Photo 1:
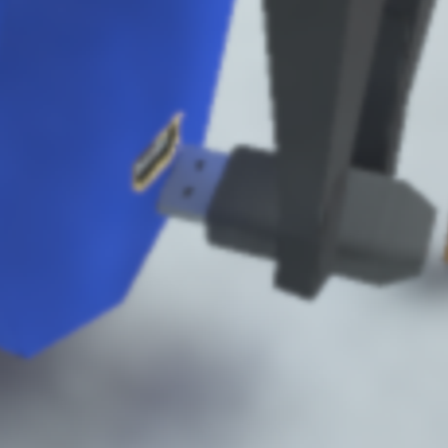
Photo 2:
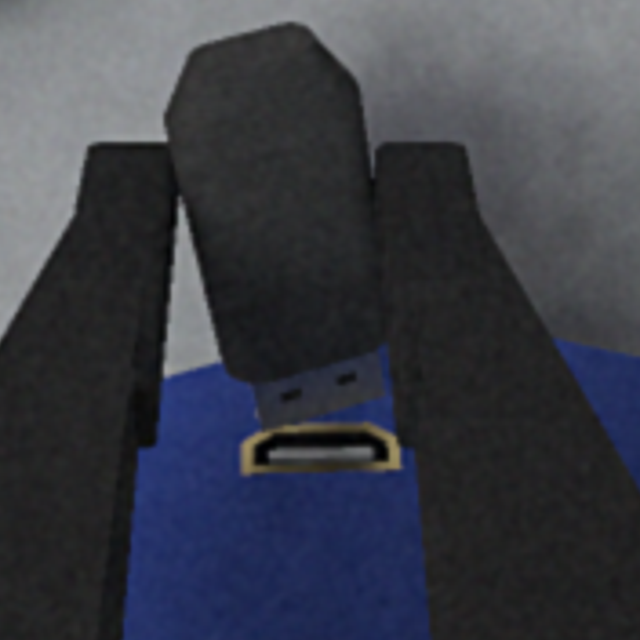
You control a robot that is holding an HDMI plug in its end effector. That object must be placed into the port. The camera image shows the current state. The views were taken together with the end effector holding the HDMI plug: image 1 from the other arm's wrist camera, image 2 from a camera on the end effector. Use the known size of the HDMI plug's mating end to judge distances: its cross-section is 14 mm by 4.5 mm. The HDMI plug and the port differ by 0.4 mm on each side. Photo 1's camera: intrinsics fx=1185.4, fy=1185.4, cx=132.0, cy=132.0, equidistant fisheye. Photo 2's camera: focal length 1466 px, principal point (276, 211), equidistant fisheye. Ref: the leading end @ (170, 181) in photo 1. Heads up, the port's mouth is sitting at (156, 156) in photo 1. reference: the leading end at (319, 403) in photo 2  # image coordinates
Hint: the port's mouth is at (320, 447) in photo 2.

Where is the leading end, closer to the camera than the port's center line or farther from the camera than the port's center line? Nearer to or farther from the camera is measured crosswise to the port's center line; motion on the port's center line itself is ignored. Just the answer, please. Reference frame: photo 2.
farther

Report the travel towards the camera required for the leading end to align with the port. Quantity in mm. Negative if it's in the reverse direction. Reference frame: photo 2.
+4.2

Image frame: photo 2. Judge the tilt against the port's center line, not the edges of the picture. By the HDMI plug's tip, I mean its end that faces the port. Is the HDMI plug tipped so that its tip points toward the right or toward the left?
Its tip points toward the right.

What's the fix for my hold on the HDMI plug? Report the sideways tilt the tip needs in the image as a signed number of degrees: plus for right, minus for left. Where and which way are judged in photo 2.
-7.2°

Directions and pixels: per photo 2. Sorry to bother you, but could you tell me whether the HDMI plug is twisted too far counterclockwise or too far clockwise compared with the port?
Counterclockwise

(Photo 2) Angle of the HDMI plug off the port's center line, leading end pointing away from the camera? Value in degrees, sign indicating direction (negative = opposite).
+0.2

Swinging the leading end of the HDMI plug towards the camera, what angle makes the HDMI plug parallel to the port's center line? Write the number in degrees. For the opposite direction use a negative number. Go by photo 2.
+0.2
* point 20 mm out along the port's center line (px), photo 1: (265, 191)
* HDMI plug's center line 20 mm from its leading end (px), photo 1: (284, 208)
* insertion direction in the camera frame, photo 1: [-0.88, -0.28, 0.39]
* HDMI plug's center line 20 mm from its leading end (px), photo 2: (291, 259)
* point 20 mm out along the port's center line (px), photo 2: (317, 304)
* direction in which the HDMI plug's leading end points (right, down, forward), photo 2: [0.16, 0.81, 0.56]
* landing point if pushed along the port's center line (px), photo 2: (319, 421)
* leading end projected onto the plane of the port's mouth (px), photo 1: (155, 176)

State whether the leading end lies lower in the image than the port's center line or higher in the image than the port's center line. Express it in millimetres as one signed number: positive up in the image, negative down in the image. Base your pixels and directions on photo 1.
-3.2
